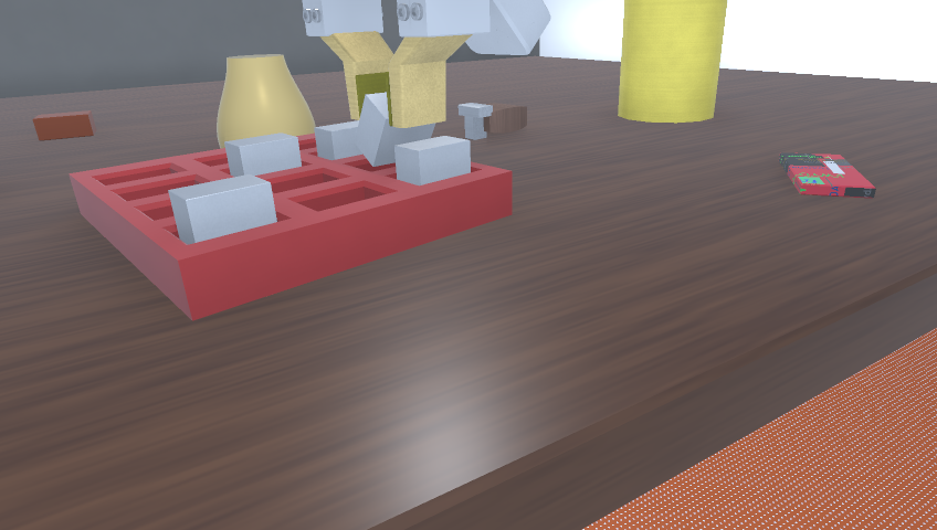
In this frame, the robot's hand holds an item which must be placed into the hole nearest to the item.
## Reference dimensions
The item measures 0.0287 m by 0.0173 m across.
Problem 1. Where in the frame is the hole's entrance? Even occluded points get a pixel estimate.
x=388, y=160

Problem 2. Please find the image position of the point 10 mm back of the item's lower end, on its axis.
x=394, y=133

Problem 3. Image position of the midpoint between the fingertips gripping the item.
x=397, y=119

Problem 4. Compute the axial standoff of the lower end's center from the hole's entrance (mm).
6.8

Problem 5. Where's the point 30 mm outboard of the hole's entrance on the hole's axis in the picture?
x=382, y=97

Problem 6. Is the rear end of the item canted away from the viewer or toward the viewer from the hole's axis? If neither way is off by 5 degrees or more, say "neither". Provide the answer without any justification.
Toward

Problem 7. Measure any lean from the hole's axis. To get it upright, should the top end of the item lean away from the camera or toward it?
away

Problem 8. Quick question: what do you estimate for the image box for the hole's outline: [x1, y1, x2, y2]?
[348, 152, 427, 170]

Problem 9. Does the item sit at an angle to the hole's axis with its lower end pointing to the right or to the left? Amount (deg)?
17 degrees left

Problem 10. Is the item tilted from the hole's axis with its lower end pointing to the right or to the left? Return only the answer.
Left

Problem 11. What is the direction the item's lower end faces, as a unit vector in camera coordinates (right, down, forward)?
[-0.31, 0.64, 0.70]

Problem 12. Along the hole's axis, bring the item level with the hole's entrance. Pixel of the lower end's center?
x=391, y=164

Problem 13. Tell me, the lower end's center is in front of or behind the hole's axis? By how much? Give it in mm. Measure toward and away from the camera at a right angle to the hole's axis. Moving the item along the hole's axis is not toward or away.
Can't tell exactly from this view: somewhere between 10.0 mm in front and 1.0 mm behind. A closer look or another angle would help.
